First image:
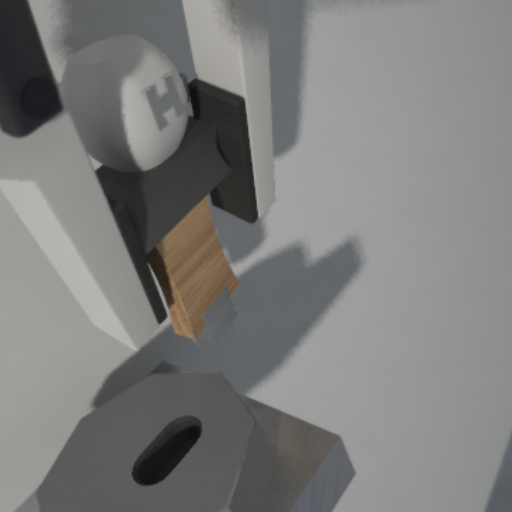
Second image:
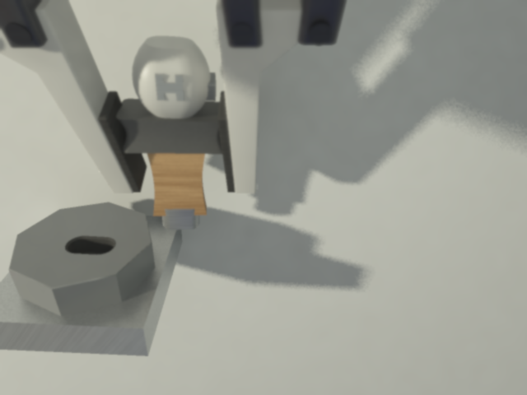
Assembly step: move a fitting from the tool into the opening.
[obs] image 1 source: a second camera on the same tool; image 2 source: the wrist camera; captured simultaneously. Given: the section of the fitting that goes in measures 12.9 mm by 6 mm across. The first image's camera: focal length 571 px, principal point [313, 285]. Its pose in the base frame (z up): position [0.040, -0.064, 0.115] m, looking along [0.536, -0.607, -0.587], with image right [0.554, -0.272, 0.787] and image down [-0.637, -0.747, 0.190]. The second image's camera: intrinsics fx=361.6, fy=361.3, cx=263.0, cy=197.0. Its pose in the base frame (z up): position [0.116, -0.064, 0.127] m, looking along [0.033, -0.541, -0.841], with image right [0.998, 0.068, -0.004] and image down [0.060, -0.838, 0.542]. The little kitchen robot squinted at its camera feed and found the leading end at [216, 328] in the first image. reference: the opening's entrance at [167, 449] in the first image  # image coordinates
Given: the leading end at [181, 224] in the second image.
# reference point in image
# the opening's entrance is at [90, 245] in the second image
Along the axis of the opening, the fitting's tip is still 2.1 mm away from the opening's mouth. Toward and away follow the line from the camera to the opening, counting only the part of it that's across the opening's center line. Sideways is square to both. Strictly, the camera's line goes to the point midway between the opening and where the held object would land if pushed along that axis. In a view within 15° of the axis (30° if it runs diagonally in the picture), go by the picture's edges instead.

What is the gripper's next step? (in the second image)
Swing the fitting's back end 6 degrees away from the viewer, pivoting on its leading end. Turn it 8 degrees clockwise, as seen from its back end. Shift the fitting 30.2 mm to the left. Then push it straight in.
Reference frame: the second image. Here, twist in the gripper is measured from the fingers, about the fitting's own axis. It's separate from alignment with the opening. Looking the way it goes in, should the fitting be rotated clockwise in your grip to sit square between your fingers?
Yes
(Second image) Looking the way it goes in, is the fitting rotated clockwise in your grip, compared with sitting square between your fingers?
No
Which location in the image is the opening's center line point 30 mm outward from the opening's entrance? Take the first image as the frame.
[87, 341]
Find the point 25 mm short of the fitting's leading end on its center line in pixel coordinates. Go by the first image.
[181, 241]
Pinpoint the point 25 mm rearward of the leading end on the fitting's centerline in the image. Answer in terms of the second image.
[177, 166]
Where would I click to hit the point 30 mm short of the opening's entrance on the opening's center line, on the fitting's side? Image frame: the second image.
[71, 165]
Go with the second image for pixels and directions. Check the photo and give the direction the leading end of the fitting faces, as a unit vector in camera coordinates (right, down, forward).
[-0.10, 0.77, 0.63]
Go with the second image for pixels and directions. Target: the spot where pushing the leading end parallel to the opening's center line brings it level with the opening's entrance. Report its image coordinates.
[181, 228]
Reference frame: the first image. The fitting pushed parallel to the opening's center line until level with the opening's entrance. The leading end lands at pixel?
[220, 334]
